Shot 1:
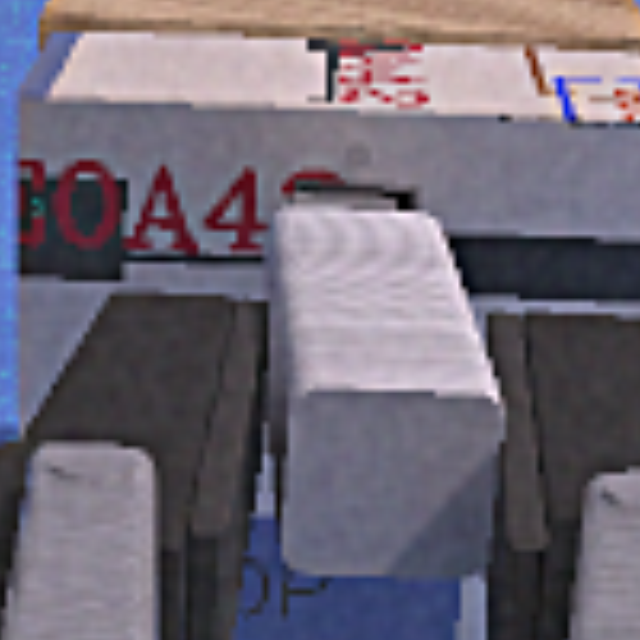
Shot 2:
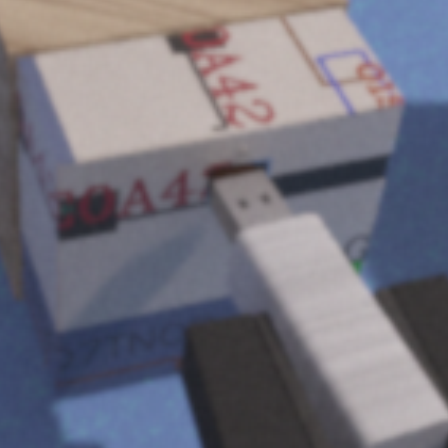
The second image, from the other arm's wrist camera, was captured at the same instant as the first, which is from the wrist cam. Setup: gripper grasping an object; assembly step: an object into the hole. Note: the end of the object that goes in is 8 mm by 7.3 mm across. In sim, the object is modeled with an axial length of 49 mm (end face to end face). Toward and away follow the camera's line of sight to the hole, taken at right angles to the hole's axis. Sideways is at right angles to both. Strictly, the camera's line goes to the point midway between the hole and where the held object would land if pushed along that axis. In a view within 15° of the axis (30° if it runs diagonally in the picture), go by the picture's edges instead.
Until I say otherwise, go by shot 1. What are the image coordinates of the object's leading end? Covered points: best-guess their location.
[339, 238]
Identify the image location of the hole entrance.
[354, 237]
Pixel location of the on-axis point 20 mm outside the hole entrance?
[353, 321]
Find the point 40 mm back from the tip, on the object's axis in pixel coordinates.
[380, 430]
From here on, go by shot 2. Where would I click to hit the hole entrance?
[237, 185]
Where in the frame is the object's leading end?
[234, 193]
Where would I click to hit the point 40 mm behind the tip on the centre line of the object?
[367, 405]
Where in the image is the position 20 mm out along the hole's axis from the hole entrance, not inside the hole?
[288, 285]
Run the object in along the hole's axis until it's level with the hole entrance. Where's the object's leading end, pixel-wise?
[230, 185]
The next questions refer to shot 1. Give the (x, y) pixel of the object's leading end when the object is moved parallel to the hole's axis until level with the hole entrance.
[340, 231]
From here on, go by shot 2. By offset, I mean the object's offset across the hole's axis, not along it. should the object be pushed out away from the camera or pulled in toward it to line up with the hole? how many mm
pushed out away from the camera, 0.9 mm
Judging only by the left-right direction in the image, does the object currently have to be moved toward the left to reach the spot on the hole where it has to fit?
No
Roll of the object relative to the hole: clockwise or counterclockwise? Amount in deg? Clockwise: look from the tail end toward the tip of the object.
Clockwise, 2°
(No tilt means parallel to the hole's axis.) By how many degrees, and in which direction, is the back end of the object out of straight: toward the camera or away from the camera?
2°, away from the camera
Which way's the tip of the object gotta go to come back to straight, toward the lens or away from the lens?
Away
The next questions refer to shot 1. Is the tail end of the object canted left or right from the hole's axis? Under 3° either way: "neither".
Right
